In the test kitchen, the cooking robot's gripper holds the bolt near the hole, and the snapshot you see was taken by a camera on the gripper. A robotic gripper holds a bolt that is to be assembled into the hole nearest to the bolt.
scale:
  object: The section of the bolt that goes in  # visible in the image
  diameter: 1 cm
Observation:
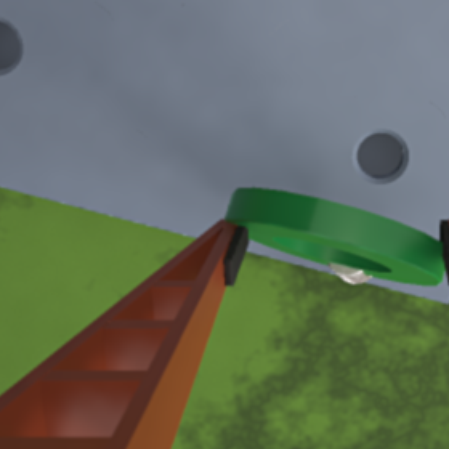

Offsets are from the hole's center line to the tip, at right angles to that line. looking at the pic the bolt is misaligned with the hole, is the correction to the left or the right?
to the right
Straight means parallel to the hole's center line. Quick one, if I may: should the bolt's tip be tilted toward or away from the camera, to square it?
Toward
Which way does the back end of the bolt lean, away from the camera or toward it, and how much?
Toward the camera, 32 degrees.
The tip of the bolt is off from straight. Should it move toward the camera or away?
toward
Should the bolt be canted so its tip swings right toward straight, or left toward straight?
Left
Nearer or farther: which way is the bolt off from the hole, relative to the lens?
Farther
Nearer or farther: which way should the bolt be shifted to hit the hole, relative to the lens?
Nearer
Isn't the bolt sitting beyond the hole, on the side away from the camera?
Yes
